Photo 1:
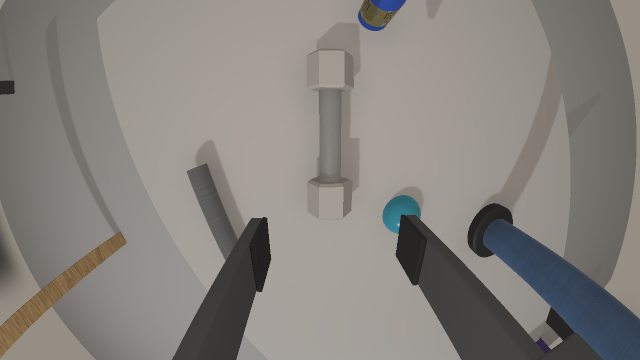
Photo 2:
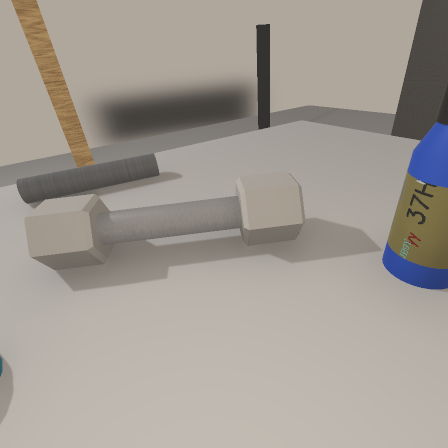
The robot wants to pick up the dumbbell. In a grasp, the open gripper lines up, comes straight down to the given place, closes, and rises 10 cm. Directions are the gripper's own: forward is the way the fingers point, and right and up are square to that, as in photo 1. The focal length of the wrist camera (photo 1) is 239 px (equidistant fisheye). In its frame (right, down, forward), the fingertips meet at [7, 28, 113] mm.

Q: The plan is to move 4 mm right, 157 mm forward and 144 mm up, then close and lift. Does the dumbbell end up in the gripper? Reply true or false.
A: false

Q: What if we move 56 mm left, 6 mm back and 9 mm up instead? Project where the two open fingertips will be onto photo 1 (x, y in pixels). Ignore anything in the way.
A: [162, 222] and [283, 227]

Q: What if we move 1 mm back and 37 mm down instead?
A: [275, 297] and [389, 293]

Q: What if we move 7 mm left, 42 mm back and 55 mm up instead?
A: [207, 126] and [440, 126]

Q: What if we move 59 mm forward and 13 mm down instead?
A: [284, 217] and [370, 215]

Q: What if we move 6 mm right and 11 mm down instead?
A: [282, 258] and [405, 253]

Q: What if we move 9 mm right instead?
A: [288, 239] and [414, 234]

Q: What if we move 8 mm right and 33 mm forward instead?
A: [291, 213] and [393, 211]

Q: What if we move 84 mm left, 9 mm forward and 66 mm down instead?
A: [171, 304] and [252, 316]
